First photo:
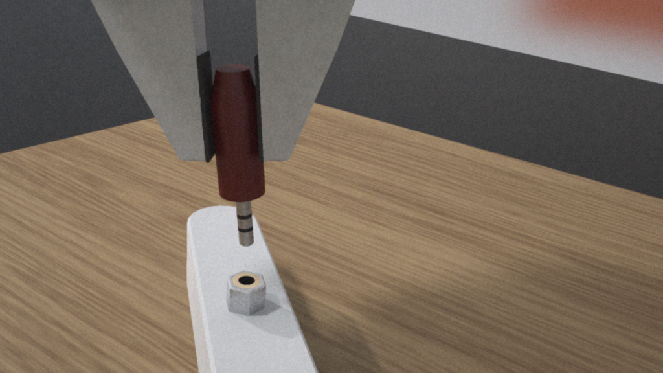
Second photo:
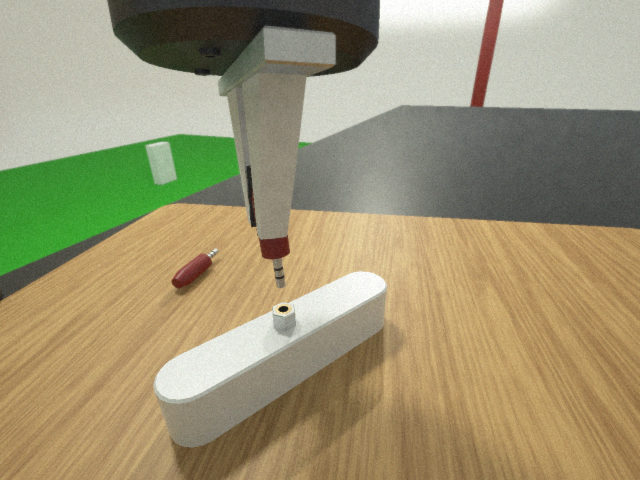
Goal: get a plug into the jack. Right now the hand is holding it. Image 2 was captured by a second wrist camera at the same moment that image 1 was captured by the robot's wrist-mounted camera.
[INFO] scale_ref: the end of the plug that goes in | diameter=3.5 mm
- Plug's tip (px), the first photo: (246, 244)
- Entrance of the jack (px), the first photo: (246, 280)
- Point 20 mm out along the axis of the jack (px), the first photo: (251, 207)
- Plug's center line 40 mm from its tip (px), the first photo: (233, 78)
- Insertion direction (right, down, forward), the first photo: [-0.11, 0.91, 0.40]
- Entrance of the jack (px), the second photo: (283, 309)
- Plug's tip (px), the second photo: (281, 286)
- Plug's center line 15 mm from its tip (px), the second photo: (275, 250)
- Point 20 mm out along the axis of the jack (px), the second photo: (279, 265)
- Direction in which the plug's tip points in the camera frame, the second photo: [0.09, 0.92, 0.38]
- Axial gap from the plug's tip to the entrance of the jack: 10.2 mm
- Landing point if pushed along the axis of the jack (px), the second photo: (283, 308)
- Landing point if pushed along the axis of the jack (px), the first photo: (244, 280)

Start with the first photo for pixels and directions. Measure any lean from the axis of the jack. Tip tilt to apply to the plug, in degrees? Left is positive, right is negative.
+7°

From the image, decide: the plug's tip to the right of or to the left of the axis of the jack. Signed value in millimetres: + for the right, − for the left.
-0.5

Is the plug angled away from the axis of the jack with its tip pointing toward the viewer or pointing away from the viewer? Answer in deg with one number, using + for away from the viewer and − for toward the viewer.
2
